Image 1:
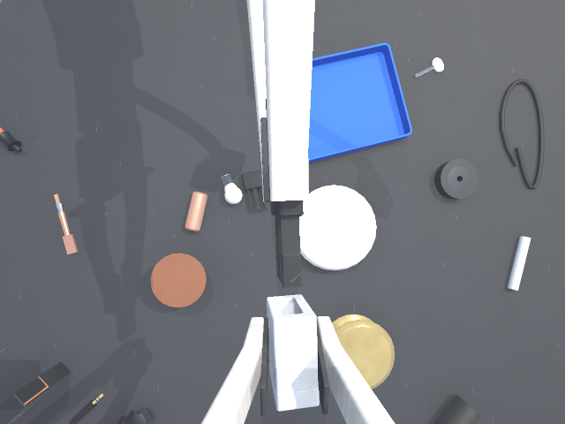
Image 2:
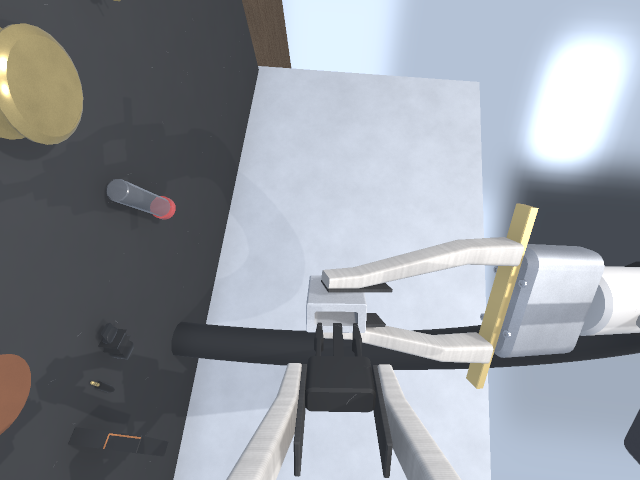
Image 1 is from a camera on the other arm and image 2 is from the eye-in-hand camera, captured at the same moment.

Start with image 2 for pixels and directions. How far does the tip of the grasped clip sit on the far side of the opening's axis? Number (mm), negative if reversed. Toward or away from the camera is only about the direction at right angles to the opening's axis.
-0.2

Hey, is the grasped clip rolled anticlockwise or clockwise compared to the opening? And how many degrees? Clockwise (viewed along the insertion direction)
0 degrees

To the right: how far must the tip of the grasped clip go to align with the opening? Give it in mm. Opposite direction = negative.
-0.3
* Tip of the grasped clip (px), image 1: (288, 281)
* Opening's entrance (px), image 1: (289, 305)
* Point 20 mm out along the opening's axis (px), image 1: (287, 257)
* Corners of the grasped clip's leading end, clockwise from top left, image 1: (277, 276), (293, 275), (301, 286), (282, 287)
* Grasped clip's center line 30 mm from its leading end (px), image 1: (285, 208)
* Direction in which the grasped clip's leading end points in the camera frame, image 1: [0.04, 1.00, 0.05]
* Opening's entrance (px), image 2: (336, 318)
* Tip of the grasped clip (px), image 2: (337, 329)
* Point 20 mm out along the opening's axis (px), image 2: (337, 341)
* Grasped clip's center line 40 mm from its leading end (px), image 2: (339, 388)
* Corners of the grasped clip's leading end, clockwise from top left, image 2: (317, 322), (357, 322), (356, 336), (317, 336)
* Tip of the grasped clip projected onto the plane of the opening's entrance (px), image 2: (336, 318)
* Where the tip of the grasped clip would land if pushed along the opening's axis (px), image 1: (289, 305)

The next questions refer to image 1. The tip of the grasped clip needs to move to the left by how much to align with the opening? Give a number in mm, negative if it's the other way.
+0.2
